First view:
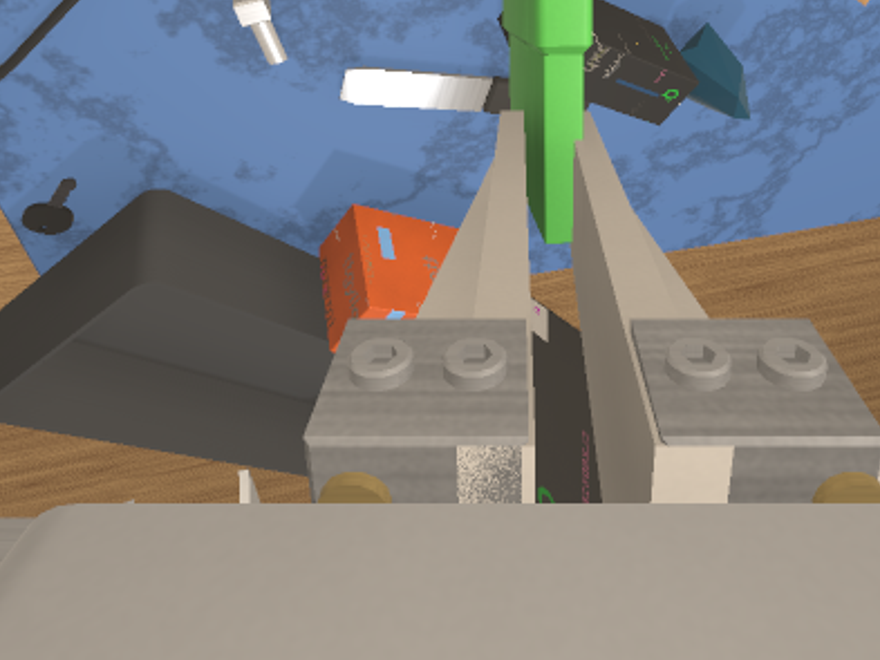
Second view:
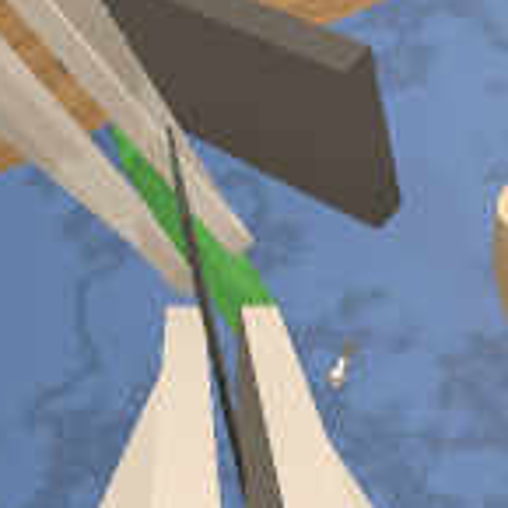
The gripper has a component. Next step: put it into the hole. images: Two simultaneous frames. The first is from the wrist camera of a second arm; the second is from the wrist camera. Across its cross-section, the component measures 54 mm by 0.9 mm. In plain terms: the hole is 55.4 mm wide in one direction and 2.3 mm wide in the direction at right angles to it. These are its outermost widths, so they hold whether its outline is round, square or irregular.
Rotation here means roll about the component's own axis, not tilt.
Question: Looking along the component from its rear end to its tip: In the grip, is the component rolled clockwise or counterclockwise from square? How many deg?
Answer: 13° counterclockwise
